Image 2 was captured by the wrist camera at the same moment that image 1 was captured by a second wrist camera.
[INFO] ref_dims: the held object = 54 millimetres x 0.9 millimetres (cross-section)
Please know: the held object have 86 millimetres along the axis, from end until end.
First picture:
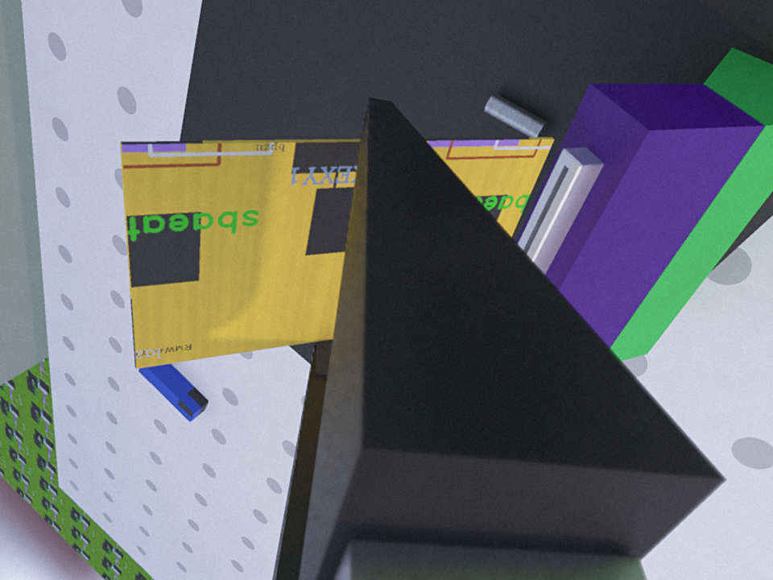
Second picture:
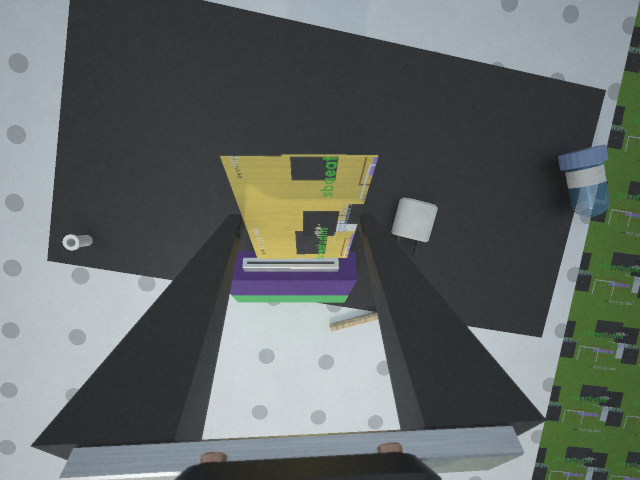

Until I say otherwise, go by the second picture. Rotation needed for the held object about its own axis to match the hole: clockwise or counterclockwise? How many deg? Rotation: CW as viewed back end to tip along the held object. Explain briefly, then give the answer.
Across its tip, its midline runs from [260, 258] to [344, 257]
Matched to the hole, that would run from [260, 257] to [344, 258]
So it's rolled about 1° counterclockwise
Final answer: clockwise, 1°
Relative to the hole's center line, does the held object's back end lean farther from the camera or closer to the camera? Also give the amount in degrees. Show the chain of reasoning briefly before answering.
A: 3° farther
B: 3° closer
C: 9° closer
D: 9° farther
If it were straight, the held object would be seen about 21° from end-on
It's seen about 24° from end-on
Its back end leans 24 - 21 = 3° farther from the camera, so its tip points closer to the camera
Final answer: A
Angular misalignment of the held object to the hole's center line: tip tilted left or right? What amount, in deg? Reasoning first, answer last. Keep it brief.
Tip at [302, 258]
50 mm back along its center line: [301, 212]
If it were straight, that would be at [302, 218]
The difference has a component of 0.2 px left
At about 2.22 px/mm, that's 0.2 / 2.22 = 0.1 mm
Its back end leans asin(0.1 / 50) = 0° that way
Final answer: 0°
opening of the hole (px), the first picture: [521, 258]
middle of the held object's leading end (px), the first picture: [510, 237]
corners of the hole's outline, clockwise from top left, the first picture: [563, 167], [567, 171], [488, 332], [485, 327]
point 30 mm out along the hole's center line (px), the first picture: [420, 274]
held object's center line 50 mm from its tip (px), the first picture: [313, 255]
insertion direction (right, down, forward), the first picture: [0.88, -0.15, 0.46]
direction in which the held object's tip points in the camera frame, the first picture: [0.90, -0.11, 0.42]
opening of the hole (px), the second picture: [291, 262]
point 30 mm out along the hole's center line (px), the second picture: [288, 243]
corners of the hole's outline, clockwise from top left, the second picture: [248, 261], [333, 261], [333, 264], [248, 263]
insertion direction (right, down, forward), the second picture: [-0.05, 0.42, 0.91]
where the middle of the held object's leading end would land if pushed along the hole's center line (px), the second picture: [302, 261]
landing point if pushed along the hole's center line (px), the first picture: [531, 234]
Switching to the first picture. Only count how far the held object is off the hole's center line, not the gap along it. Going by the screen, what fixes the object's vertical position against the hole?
Bring it lower
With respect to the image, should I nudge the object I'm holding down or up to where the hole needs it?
down
